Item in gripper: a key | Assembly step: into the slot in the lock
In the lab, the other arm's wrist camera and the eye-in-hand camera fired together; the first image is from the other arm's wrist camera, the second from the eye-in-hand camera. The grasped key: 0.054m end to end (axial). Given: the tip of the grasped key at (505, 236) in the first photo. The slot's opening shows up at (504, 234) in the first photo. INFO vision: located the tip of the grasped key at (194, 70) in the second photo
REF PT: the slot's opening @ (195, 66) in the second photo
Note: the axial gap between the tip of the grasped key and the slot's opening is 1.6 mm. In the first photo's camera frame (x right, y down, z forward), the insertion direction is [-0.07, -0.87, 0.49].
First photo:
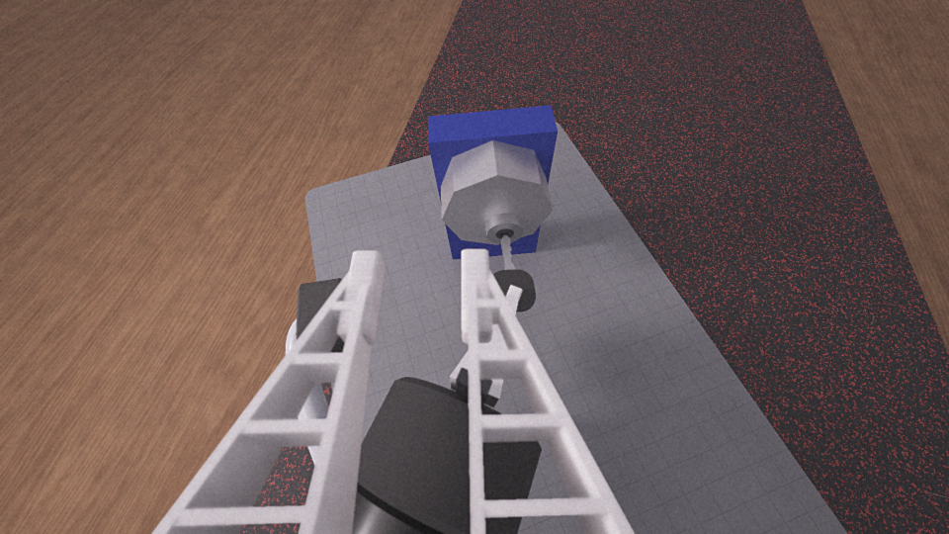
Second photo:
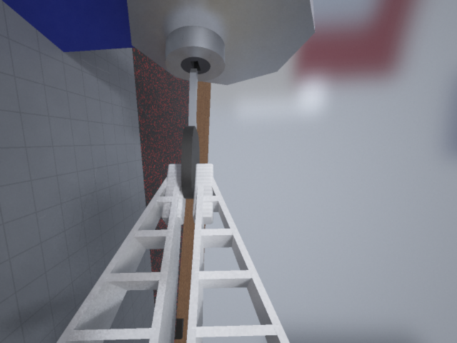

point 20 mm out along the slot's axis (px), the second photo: (195, 111)
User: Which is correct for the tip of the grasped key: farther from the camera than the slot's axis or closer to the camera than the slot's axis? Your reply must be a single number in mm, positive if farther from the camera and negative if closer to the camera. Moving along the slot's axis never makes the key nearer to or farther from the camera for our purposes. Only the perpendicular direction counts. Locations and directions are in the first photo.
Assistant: 0.8
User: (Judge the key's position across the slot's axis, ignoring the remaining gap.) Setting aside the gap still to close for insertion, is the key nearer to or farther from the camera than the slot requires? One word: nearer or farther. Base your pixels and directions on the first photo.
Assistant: farther
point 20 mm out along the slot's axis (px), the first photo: (508, 259)
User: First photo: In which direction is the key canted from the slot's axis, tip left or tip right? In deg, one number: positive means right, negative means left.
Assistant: 0
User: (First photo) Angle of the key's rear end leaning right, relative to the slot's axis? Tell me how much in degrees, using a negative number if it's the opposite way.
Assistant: 0
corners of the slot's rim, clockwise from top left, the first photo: (499, 233), (510, 232), (510, 234), (499, 235)
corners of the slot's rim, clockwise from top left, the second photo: (190, 61), (197, 60), (200, 70), (193, 71)
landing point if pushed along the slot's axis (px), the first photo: (505, 234)
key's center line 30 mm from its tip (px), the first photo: (510, 276)
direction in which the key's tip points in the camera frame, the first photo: [-0.07, -0.88, 0.47]
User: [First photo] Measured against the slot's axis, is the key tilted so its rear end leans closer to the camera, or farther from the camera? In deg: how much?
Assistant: farther, 1°
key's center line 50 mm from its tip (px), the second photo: (191, 188)
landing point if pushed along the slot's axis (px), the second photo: (194, 66)
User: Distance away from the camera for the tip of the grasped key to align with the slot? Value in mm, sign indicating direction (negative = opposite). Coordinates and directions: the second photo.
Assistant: -0.4
